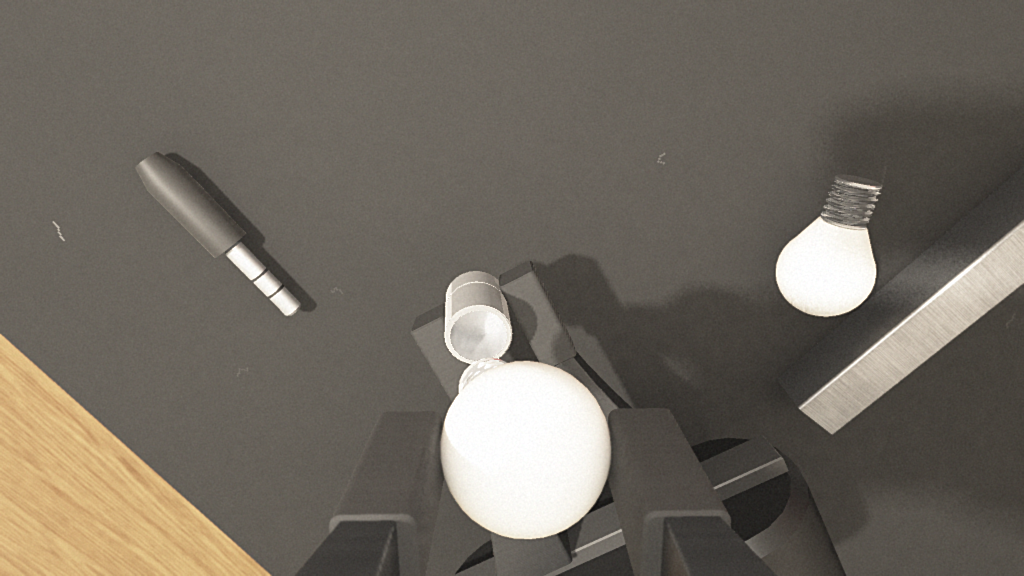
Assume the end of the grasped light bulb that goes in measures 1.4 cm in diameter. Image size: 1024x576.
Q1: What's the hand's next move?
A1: Swing the grasped light bulb's rear end 10° to the left and 13° further from the camera, pivoting on its leading end. Move the grasped light bulb 0.14 cm to the left and 0.07 cm further from the camera. Then guide it straight in.
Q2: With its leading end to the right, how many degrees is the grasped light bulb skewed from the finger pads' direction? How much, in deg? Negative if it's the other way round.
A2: -14
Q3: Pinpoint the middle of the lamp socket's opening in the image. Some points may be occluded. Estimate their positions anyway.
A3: (478, 336)
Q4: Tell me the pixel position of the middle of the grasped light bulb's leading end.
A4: (488, 386)
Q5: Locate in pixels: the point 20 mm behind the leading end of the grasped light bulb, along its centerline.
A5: (509, 421)
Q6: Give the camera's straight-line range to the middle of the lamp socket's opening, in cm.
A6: 15.4 cm
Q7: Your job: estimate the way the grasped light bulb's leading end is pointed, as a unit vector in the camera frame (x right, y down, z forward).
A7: [-0.24, -0.16, 0.96]
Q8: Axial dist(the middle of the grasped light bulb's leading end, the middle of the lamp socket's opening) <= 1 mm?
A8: no
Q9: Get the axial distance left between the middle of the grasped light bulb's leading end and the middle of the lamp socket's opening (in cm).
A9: 2.47
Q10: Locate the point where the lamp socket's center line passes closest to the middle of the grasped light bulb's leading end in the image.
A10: (482, 389)
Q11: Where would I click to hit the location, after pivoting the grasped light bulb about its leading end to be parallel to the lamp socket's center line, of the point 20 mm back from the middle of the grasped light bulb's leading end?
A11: (494, 444)
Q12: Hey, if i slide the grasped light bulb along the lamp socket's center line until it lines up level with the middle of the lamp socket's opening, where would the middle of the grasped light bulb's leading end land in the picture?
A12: (483, 333)
